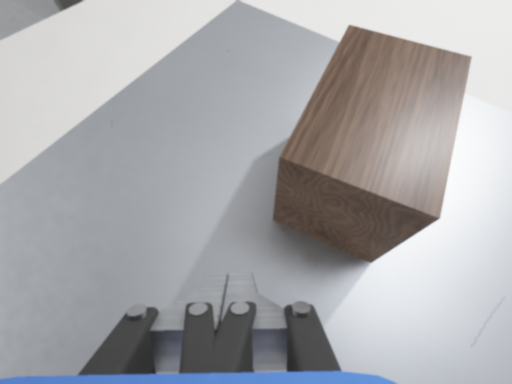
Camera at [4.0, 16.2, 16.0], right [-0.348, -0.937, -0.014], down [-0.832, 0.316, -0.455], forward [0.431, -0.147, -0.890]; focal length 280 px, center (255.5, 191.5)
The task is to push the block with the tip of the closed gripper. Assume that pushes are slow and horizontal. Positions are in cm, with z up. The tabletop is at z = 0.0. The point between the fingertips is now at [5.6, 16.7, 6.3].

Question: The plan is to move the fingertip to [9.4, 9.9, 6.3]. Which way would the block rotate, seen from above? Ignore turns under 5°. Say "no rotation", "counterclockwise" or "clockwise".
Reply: no rotation

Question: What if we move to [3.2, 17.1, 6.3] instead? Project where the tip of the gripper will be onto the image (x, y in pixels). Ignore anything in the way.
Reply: [239, 376]

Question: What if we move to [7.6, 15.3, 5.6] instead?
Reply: [248, 228]
